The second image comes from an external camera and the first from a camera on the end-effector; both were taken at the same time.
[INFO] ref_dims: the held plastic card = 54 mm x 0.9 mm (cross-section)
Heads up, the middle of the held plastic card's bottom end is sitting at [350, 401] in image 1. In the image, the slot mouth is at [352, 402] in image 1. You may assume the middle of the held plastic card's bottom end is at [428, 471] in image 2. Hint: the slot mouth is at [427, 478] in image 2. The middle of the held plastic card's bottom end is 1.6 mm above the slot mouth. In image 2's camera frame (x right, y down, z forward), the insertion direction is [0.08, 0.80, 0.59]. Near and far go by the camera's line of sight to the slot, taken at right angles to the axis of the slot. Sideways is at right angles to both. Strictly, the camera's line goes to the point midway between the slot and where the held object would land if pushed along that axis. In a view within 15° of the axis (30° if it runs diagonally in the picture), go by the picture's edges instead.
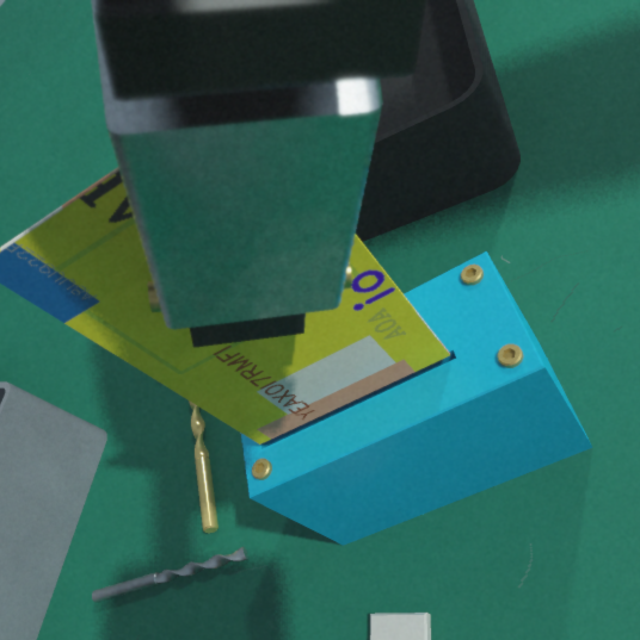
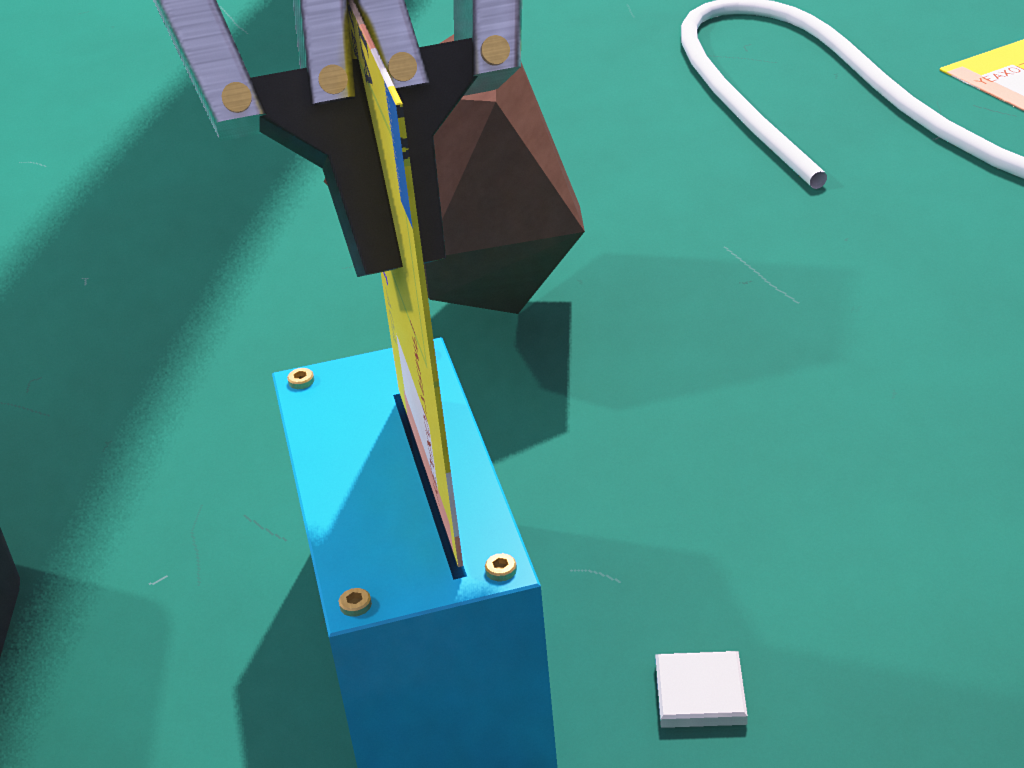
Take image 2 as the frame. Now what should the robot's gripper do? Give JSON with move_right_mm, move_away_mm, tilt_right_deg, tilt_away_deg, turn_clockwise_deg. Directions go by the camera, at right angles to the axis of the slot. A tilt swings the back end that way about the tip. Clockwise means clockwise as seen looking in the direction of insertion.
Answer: {"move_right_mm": -0.5, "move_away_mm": 0.0, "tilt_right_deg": 0, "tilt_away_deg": 0, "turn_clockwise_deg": 0}
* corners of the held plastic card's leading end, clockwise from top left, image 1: [264, 439], [444, 355], [445, 358], [264, 442]
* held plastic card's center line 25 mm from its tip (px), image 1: [298, 356]
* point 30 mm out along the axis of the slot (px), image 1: [289, 348]
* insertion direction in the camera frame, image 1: [0.52, 0.48, 0.71]
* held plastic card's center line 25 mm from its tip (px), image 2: [412, 361]
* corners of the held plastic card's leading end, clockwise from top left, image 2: [400, 394], [404, 393], [461, 561], [456, 562]
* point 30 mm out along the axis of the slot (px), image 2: [407, 346]
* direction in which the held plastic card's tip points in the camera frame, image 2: [0.08, 0.80, 0.59]
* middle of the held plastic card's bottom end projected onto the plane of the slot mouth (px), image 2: [429, 477]
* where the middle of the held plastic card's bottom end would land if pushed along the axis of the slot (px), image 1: [353, 403]

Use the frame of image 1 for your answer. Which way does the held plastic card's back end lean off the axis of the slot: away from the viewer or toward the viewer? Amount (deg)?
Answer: 0°

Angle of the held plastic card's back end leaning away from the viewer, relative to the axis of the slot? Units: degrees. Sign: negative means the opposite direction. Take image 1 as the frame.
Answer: 0
